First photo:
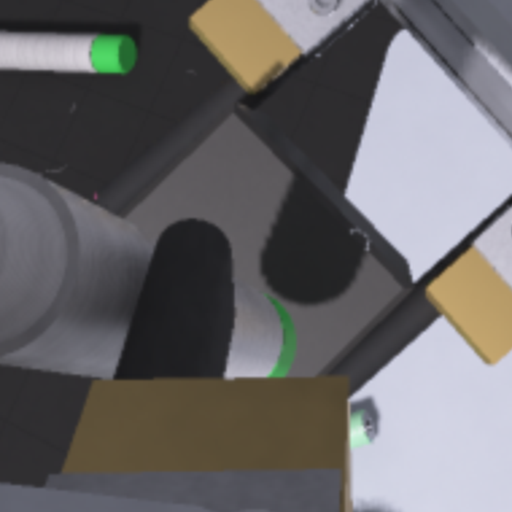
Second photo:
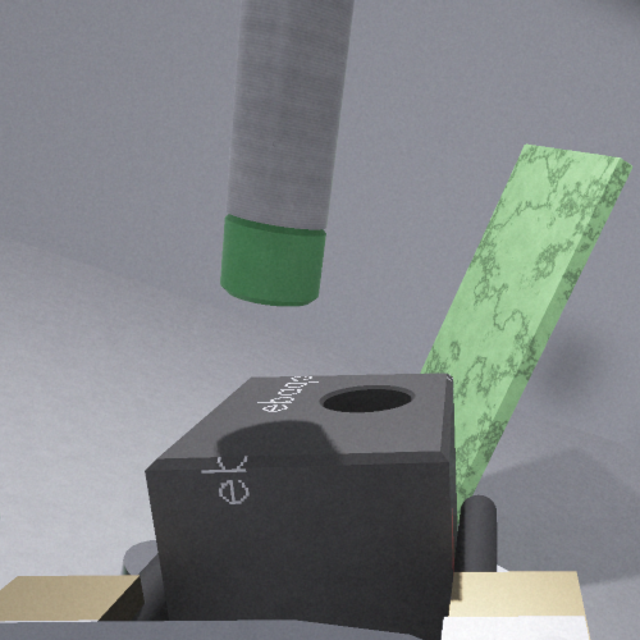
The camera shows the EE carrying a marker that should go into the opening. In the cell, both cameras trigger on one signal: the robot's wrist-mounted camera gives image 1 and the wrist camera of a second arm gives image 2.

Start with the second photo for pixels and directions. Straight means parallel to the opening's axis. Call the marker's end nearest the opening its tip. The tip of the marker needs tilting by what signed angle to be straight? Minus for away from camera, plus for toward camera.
+5.8°
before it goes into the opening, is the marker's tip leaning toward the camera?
no
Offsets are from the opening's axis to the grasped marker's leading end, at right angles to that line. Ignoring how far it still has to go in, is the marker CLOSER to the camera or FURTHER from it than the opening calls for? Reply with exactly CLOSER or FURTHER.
CLOSER
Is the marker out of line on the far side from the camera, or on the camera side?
On the camera side, 2.9 mm.
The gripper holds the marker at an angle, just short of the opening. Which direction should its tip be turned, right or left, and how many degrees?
Right, 11.0 degrees
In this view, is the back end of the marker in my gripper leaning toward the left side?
No
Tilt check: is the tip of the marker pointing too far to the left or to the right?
left
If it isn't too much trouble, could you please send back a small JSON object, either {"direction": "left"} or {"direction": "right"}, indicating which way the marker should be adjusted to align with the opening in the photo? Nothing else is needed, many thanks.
{"direction": "right"}
